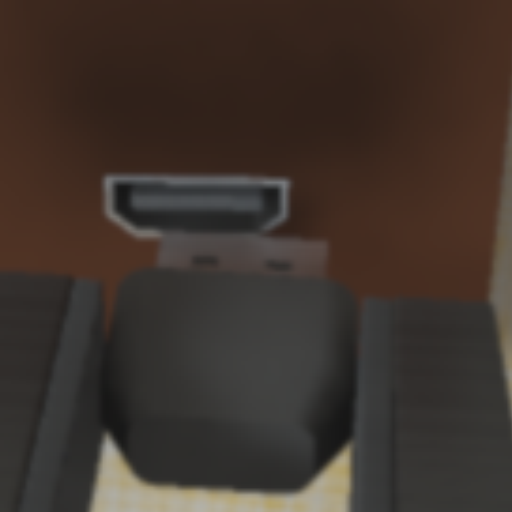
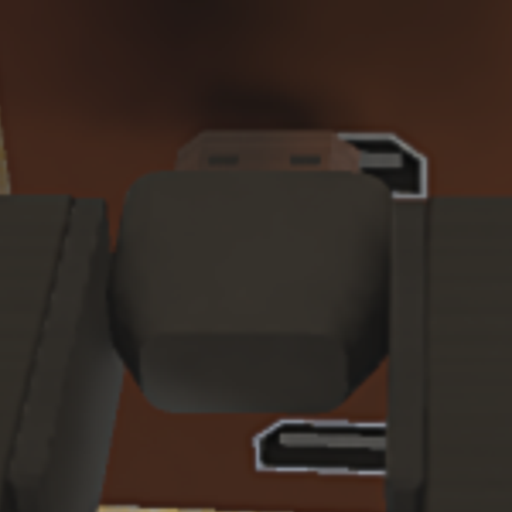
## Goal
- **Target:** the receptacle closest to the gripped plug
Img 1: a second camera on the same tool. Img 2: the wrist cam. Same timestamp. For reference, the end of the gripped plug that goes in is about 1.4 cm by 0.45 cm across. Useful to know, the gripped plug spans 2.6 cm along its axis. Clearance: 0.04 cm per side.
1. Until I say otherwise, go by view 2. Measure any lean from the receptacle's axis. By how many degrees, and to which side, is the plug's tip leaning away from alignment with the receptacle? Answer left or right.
3 degrees, left
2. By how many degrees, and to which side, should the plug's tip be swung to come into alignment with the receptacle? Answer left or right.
3 degrees, right
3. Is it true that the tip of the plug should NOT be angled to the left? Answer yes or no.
yes
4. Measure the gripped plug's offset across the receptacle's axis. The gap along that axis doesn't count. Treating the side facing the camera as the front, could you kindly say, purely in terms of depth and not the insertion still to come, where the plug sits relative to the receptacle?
In front of it
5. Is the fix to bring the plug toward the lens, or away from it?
Away from the lens, 2 mm.
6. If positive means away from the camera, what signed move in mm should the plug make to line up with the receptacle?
+2 mm
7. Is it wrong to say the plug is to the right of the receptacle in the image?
Yes
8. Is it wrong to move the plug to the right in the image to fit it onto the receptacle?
No
